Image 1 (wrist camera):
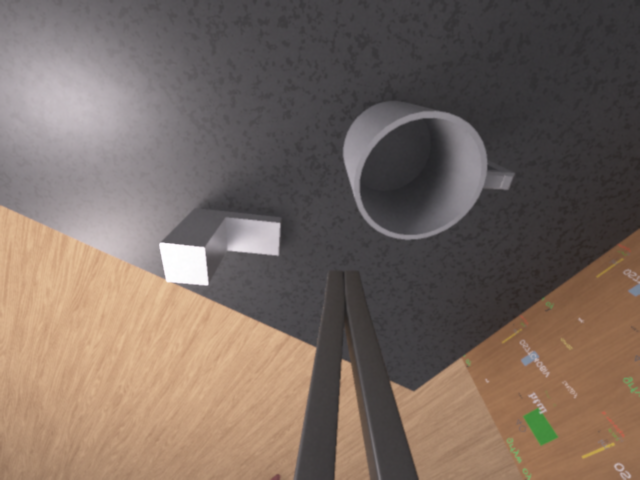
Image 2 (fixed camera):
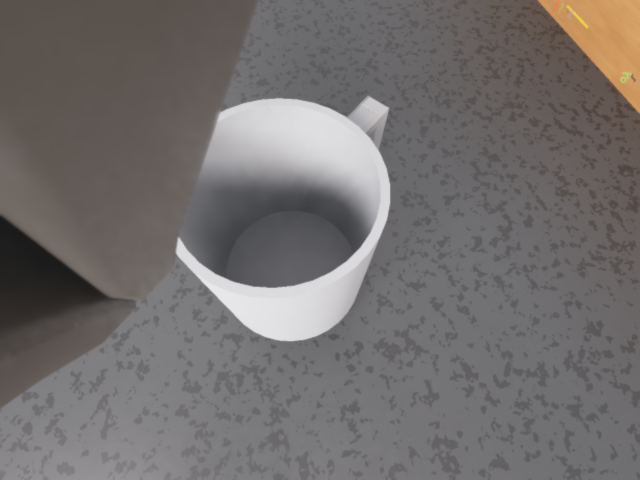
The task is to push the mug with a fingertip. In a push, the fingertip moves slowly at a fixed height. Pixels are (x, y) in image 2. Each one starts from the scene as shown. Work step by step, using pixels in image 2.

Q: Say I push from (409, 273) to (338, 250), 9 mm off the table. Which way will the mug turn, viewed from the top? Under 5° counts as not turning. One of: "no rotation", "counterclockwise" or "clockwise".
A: Center of mass: (294, 235)
Looking along the push, its line passes 12 mm right of the center of mass.
Pushing on the right turns it counterclockwise.
Answer: counterclockwise

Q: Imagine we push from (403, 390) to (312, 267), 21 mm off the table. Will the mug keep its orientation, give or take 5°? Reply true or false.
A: Center of mass: (294, 235)
Looking along the push, its line passes 2 mm right of the center of mass.
That leaves almost no lever to turn it.
Answer: true
